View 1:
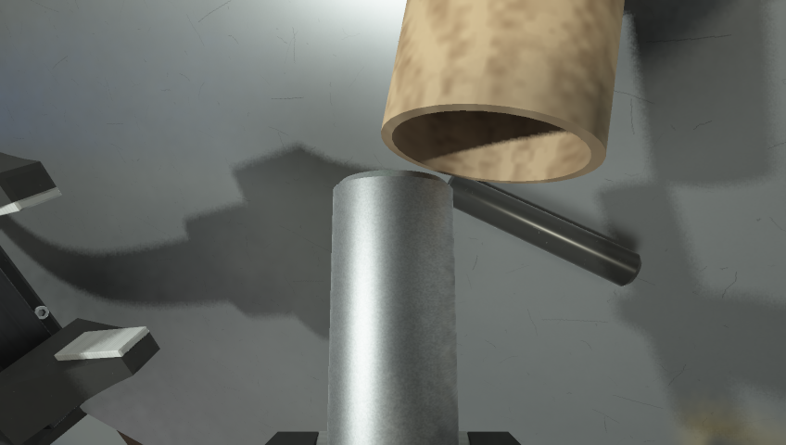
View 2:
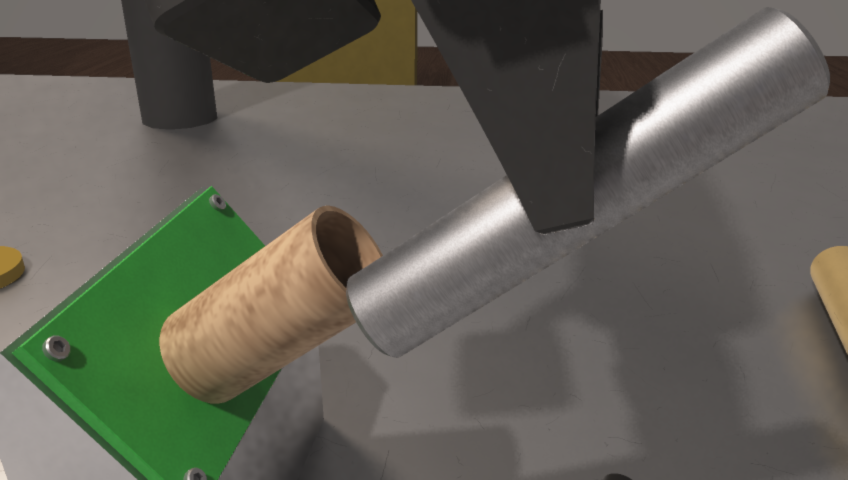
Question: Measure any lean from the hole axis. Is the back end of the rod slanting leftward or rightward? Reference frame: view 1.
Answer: It slants rightward.
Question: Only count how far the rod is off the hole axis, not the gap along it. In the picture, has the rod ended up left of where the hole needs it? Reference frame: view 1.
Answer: Yes
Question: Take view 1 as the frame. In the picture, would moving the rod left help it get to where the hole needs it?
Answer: No
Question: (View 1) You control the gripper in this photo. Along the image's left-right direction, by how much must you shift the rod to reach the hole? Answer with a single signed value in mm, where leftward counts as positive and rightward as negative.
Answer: -13.2 mm
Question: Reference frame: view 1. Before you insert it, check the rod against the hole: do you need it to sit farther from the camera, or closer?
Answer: Closer
